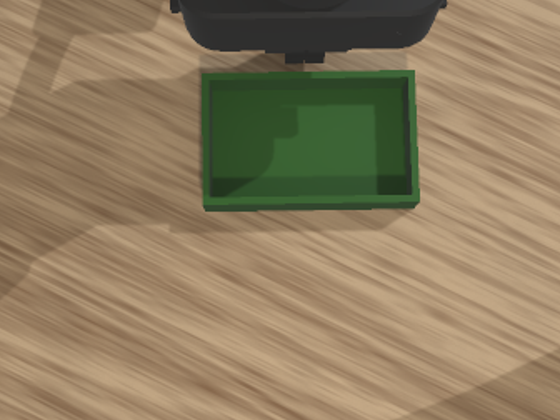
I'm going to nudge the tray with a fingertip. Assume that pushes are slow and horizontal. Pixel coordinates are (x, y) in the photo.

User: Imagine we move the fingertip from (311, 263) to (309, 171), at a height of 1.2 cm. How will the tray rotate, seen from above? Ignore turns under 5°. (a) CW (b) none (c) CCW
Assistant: b
